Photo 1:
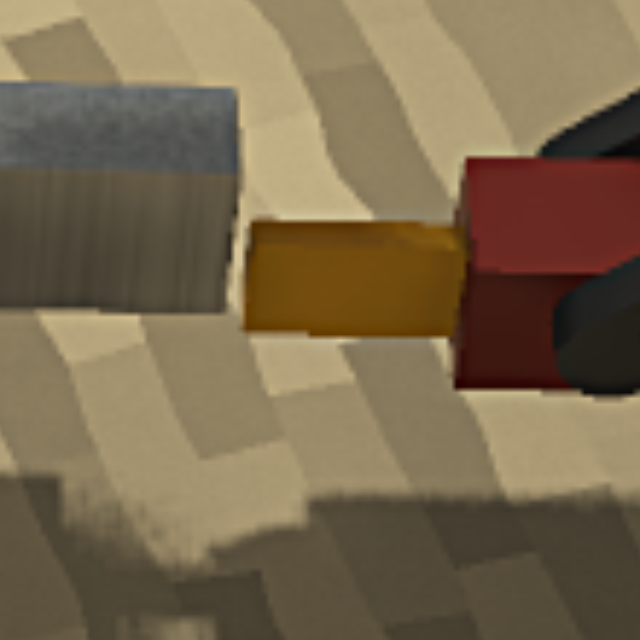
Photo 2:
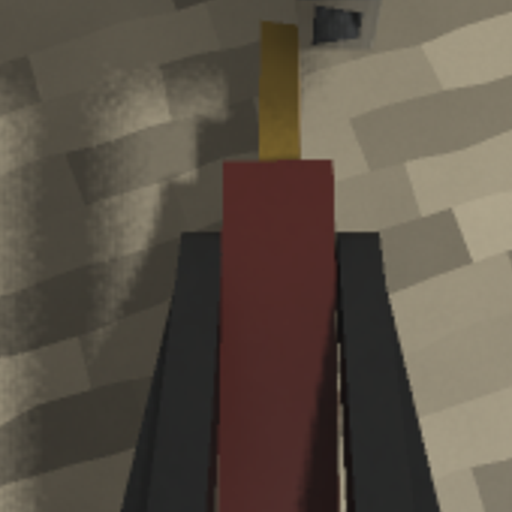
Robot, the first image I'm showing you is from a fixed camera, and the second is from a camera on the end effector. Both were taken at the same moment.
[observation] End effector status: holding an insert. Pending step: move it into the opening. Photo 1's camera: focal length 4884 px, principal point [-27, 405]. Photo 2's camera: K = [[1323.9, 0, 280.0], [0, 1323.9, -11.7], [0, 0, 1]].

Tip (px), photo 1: [246, 269]
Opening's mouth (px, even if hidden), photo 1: [231, 202]
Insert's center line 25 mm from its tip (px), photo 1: [538, 275]
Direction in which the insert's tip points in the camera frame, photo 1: [-1.00, -0.02, -0.04]
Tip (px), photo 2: [281, 36]
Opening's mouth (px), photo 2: [337, 25]
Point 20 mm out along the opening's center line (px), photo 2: [340, 182]
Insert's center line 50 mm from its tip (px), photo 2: [281, 458]
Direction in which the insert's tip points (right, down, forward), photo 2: [0.00, -0.92, 0.39]
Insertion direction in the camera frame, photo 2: [0.00, -0.92, 0.38]
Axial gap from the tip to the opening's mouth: 1.1 mm
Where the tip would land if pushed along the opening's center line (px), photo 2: [281, 28]
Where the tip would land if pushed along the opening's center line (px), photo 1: [234, 269]
